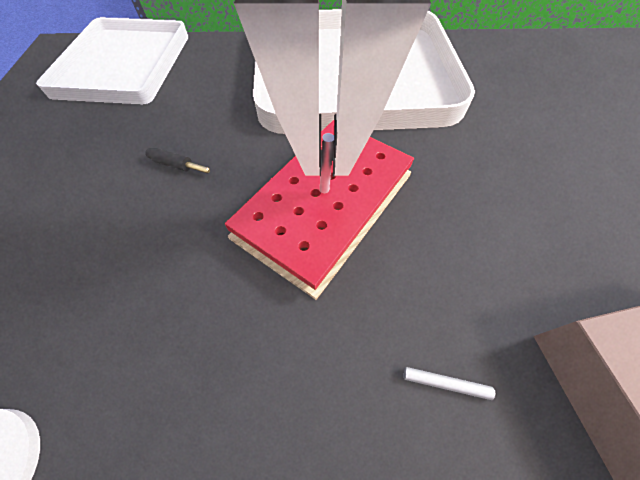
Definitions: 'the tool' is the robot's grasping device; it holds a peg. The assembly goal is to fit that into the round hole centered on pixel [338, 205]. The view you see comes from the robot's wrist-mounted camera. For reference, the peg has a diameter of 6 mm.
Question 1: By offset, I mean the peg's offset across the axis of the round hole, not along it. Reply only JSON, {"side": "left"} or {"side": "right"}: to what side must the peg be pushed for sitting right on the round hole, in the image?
{"side": "right"}
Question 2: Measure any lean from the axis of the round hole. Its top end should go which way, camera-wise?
Away from the camera.
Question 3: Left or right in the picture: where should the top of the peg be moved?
Left
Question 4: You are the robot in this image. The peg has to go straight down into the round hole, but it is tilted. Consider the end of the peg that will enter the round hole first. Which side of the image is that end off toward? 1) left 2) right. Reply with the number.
1
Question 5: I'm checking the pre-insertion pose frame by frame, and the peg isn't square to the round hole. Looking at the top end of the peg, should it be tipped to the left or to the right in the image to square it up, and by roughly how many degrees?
To the left, about 2.2°
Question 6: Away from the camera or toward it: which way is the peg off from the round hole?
away
